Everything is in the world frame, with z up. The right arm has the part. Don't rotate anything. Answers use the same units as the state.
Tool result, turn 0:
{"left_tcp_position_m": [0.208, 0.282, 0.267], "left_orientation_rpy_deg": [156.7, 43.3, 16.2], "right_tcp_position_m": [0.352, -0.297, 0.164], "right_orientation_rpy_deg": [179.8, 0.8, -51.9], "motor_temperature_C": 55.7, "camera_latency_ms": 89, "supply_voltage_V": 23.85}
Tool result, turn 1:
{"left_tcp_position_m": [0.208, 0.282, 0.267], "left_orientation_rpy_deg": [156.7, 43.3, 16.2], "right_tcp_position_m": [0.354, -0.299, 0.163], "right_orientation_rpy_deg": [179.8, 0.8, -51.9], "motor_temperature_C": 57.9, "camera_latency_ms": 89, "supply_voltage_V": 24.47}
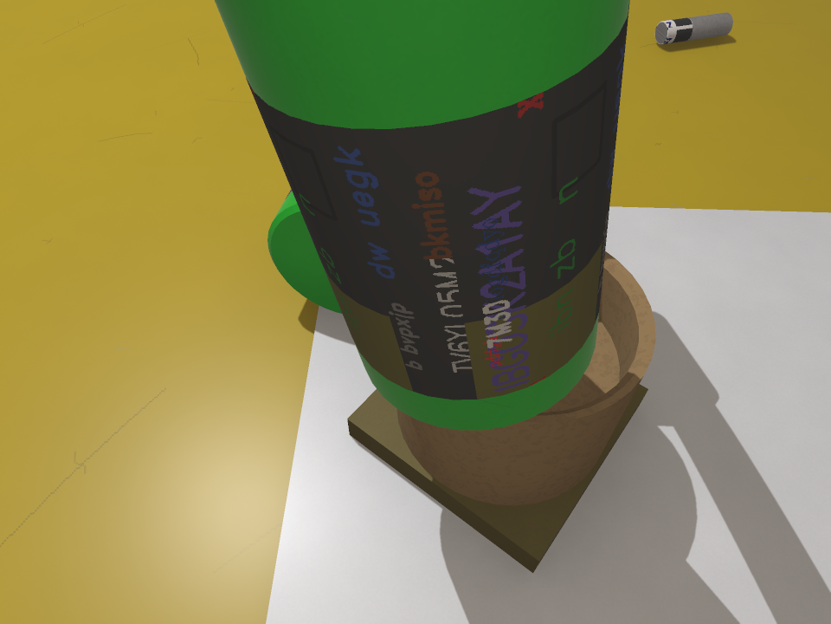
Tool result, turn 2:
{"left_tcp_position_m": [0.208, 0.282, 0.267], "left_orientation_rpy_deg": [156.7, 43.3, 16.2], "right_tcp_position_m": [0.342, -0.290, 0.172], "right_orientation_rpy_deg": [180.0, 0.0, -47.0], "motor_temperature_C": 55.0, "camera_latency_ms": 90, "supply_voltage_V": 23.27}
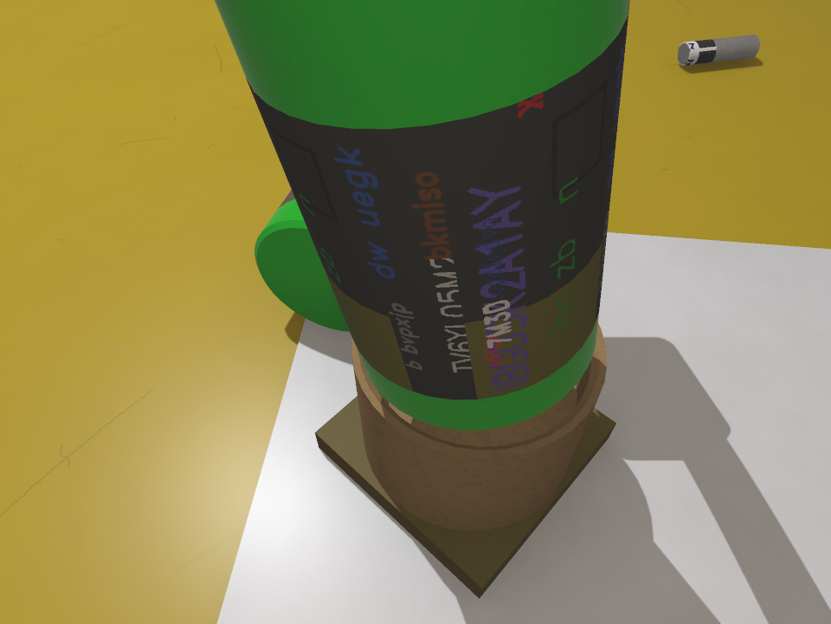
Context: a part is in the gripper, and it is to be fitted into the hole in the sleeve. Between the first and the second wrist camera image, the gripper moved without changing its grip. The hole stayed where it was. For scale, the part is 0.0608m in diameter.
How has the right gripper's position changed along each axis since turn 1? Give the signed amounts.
[-0.012, 0.009, 0.009]
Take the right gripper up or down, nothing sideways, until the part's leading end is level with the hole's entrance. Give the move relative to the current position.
[0.000, 0.000, -0.017]
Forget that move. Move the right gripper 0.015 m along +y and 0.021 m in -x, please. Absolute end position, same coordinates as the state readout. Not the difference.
[0.321, -0.275, 0.172]
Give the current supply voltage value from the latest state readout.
23.27 V
